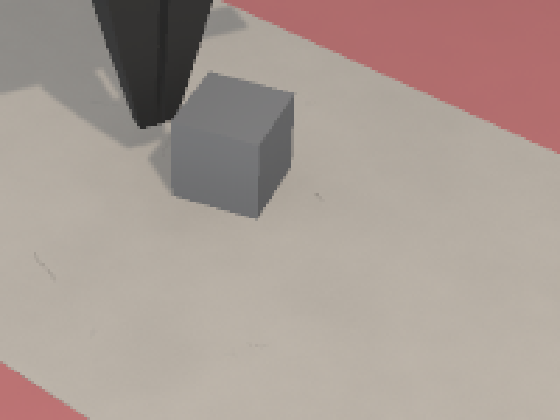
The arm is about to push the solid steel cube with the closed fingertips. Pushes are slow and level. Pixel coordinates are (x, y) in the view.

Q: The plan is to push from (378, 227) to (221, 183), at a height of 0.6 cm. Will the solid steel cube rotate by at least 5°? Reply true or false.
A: true
